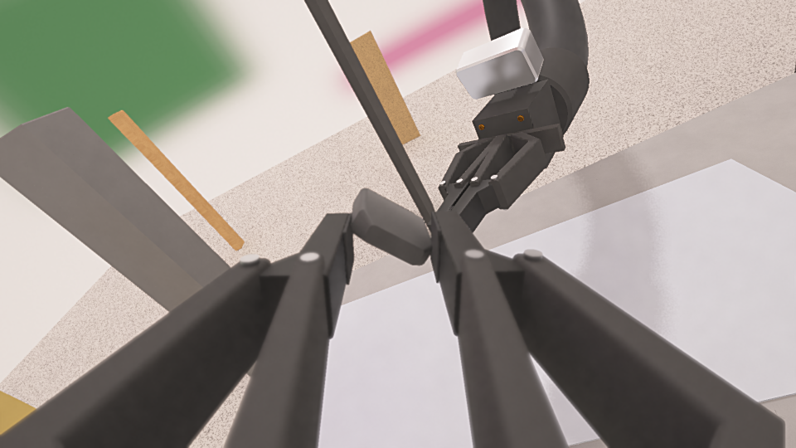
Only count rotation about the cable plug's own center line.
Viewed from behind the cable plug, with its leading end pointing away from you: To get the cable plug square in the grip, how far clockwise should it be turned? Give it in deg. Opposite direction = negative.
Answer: -31

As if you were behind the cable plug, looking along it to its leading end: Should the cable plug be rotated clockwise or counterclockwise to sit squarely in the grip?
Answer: Counterclockwise
